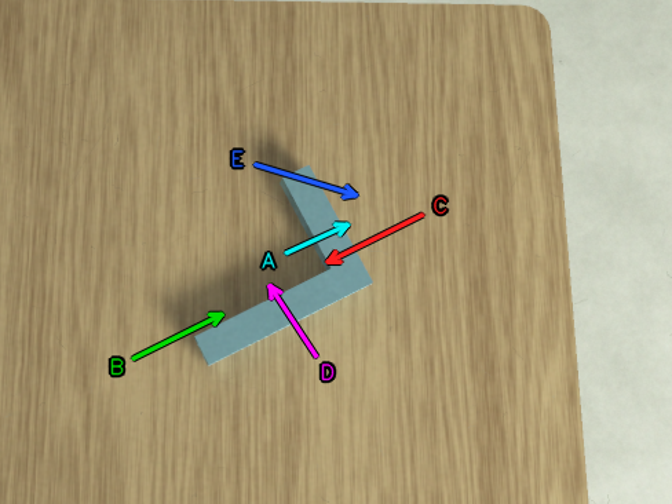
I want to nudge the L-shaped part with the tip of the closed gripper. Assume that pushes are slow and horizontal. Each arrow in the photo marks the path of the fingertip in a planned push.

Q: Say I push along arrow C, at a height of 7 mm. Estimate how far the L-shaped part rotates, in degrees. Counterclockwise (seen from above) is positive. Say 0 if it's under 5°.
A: 0
